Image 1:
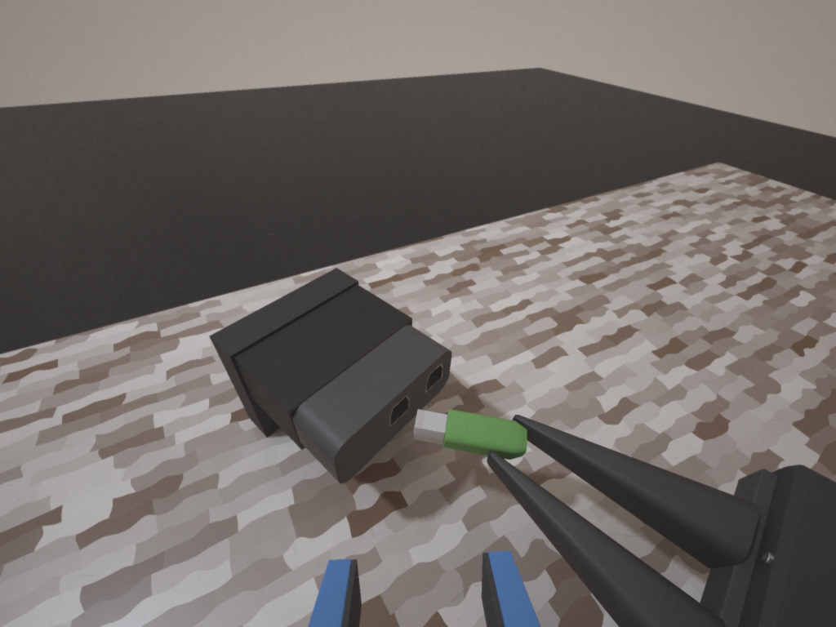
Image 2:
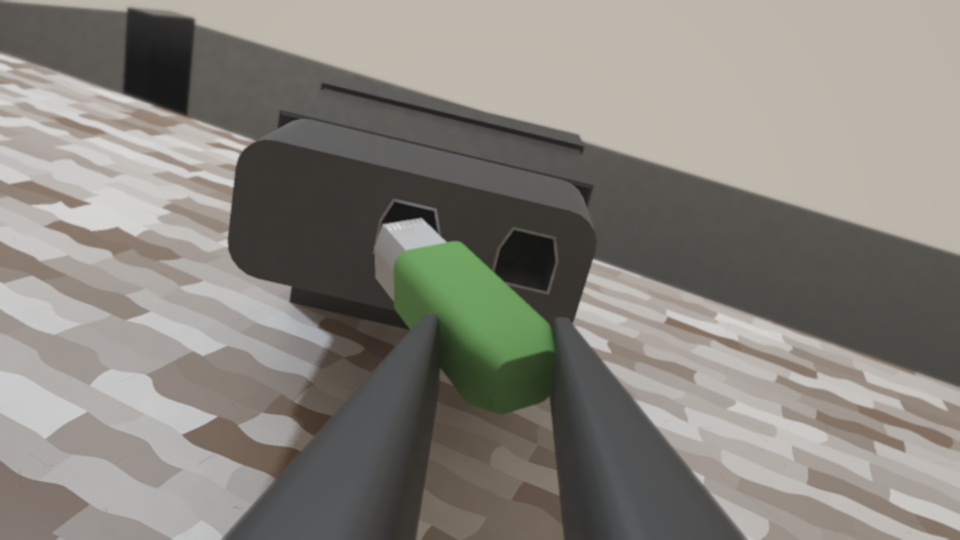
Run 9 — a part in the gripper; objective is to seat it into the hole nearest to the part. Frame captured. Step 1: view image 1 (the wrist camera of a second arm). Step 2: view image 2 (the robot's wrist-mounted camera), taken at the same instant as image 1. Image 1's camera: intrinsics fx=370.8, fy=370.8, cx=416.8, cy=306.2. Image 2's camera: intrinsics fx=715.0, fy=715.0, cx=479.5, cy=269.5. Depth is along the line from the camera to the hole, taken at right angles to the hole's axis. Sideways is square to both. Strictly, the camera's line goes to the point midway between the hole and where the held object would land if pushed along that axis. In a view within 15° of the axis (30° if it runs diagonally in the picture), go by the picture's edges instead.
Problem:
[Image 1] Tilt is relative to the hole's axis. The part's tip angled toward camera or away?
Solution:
toward

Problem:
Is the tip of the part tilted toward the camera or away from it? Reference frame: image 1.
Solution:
toward

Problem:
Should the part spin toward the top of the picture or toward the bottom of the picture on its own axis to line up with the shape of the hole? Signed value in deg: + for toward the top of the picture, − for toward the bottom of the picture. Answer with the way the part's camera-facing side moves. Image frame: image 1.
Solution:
12

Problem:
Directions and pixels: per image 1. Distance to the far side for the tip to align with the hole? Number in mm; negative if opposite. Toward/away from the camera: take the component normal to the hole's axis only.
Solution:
0.2

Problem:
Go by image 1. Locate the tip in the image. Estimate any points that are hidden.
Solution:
[416, 422]

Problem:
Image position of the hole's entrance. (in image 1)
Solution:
[399, 409]

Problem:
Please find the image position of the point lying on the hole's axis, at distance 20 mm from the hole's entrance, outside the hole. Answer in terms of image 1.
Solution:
[427, 432]

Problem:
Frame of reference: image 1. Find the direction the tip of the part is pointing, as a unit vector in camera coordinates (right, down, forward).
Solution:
[-0.98, -0.15, 0.10]

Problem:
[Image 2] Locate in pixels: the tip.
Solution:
[402, 247]

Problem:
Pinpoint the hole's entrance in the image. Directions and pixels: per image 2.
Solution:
[409, 232]

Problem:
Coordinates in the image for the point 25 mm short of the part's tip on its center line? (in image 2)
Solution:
[447, 296]

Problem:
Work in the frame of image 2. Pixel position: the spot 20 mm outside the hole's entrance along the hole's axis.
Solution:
[396, 259]

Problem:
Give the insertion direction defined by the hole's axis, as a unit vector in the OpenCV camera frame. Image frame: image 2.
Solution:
[0.05, -0.35, 0.93]

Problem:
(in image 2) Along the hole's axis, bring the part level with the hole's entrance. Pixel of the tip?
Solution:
[409, 231]

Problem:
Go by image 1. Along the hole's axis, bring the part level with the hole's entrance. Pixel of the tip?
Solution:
[399, 409]
